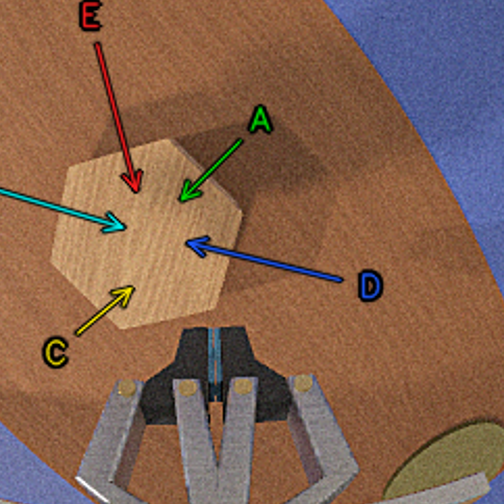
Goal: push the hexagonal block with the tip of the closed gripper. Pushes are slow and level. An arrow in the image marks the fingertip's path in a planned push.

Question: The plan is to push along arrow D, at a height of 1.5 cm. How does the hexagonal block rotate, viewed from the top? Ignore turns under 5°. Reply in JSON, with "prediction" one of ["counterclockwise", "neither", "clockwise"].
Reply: {"prediction": "neither"}
